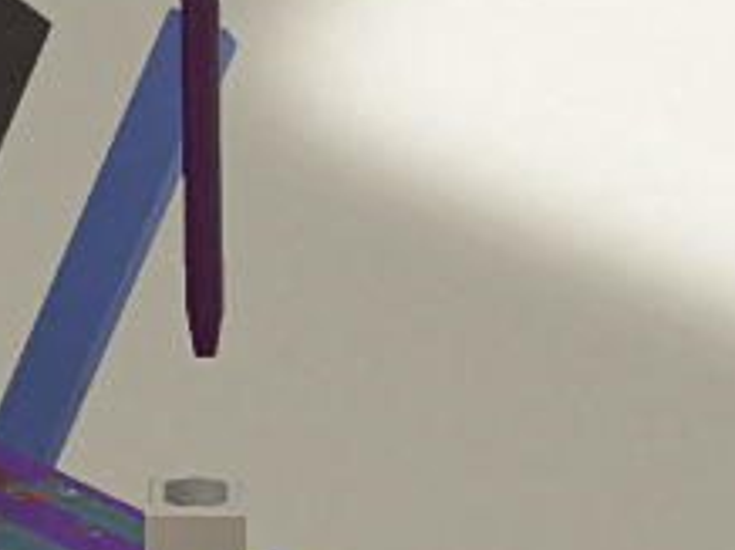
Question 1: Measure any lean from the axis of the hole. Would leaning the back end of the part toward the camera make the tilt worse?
Yes
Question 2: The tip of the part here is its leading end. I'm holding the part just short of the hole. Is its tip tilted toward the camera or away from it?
Away from the camera.
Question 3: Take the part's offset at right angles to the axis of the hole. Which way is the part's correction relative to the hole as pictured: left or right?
Left
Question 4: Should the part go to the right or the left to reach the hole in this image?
The left
